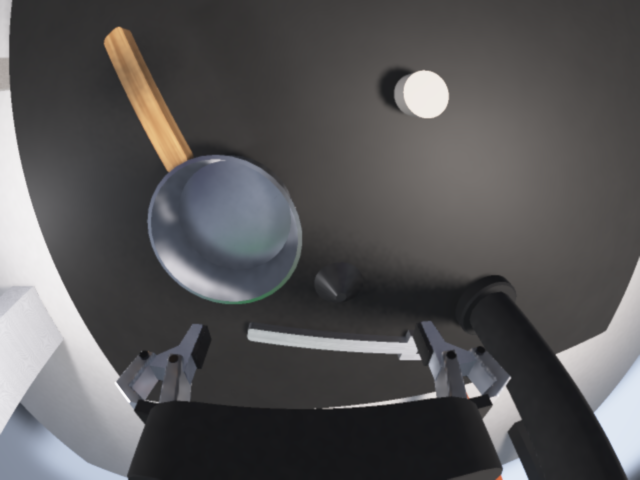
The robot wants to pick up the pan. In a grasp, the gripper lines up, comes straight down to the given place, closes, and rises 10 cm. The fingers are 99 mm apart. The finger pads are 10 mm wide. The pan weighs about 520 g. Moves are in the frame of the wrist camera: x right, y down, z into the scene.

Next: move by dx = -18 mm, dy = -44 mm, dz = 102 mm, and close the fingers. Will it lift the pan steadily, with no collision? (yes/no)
no

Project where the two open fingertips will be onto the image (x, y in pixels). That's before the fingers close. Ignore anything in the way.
(233, 240) and (354, 239)
